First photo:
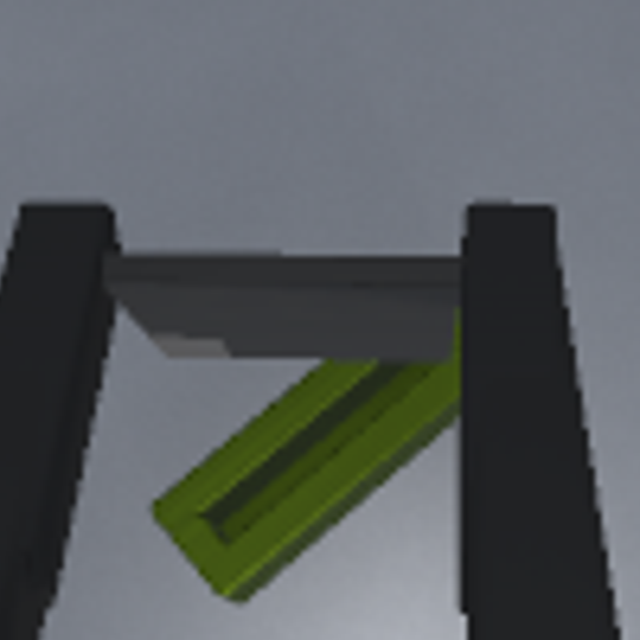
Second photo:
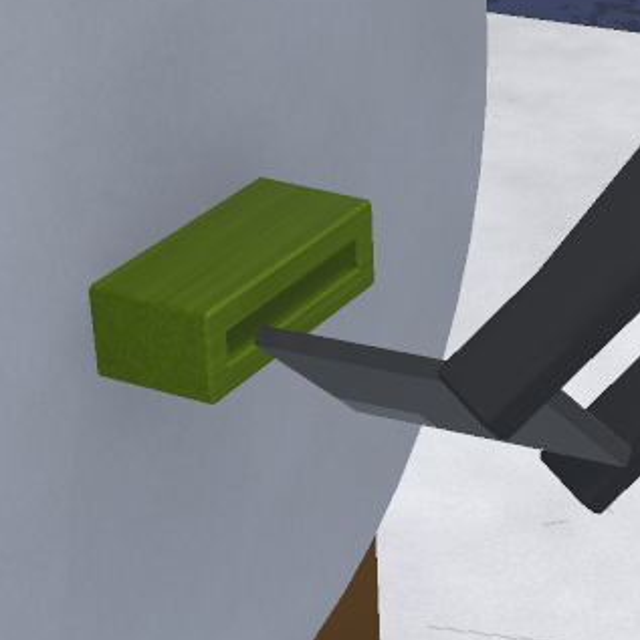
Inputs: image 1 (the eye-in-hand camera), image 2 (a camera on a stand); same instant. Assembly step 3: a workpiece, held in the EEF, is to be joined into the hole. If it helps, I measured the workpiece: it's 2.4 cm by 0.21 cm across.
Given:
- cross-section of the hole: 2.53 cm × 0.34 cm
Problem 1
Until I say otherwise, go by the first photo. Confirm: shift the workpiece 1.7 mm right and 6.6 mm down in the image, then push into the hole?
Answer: No. Swing the workpiece's rear end 2° up in the image, pivoting on its leading end. Roll it 42° counterclockwise, as seen from its rear end. Then make that move, and push it straight in.
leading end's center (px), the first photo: (308, 347)
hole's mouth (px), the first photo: (328, 429)
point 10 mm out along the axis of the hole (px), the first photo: (321, 410)
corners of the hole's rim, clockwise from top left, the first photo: (200, 512), (427, 320), (453, 349), (226, 542)
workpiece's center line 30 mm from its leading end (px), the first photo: (284, 275)
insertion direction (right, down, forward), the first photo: [-0.01, 0.25, 0.97]
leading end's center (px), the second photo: (309, 369)
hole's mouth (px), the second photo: (296, 299)
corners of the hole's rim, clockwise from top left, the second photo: (227, 332), (358, 238), (359, 268), (230, 363)
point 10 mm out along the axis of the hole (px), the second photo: (381, 318)
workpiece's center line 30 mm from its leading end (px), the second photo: (573, 422)
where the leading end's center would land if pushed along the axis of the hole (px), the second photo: (284, 363)
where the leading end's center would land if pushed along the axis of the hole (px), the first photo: (310, 354)
